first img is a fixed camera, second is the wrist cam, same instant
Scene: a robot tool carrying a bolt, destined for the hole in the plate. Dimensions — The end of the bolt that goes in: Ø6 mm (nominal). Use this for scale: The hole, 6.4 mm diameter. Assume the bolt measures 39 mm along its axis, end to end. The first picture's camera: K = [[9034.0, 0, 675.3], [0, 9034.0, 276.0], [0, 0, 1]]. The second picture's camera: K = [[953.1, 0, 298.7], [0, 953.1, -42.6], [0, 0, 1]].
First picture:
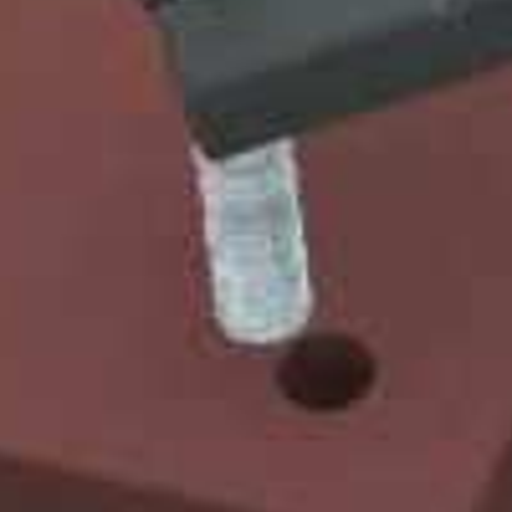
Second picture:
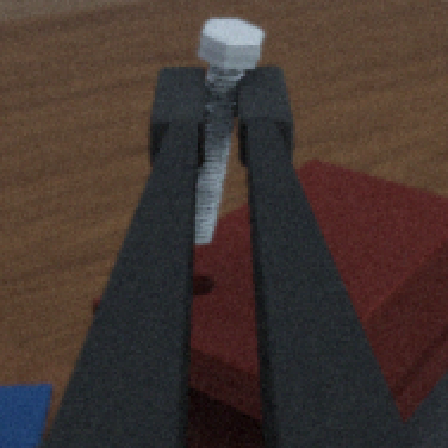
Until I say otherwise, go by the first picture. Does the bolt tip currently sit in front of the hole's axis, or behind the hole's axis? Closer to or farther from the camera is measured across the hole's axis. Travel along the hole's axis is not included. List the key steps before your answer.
The first picture: tip at x=264, y=314, hole at x=326, y=372
The second picture: tip at x=196, y=235, hole at x=197, y=285
Let g be the gap along the axis, d the offset away from the first picture's camera, and s the offset to the right in the first picture
s ≈ -3.1 mm
In the first picture it looks 4.3 mm out along the axis: 0.63 g + 0.78 d = 4.3
In the second picture it looks 8.2 mm out along the axis: 0.85 g - 0.08 d - 0.52 s = 8.2
Solving: g = 7.7 mm, d = -0.7 mm
So: In front

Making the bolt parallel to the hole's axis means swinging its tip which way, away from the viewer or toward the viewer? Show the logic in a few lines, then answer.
Tip at x=264, y=314
10 mm back along its center line: x=249, y=192
If it were straight, that would be at x=243, y=213
The difference has a component of 21.1 px away from the viewer
At about 12.28 px/mm, that's 21.1 / 12.28 = 1.7 mm
Its tail end leans asin(1.7 / 10) = 10° that way, so its tip points toward the viewer
So: Away

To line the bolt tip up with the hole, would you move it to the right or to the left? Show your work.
Tip at x=264, y=314, hole at x=326, y=372
Gap along the axis ≈ 7.7 mm
Pushed straight in, it lands at x=280, y=389
Its miss has a component of 48.2 px to the left
Scale that way ≈ 15.73 px/mm
Offset = 48.2 / 15.73 = 3.1 mm
So: Right

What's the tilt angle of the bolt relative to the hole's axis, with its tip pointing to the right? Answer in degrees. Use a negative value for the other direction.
-4
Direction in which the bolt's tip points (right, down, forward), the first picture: [0.07, 0.76, 0.65]
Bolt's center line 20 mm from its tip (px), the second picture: x=214, y=132
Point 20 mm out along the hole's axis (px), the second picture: x=196, y=177
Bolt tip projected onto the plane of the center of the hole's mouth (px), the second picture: x=196, y=275
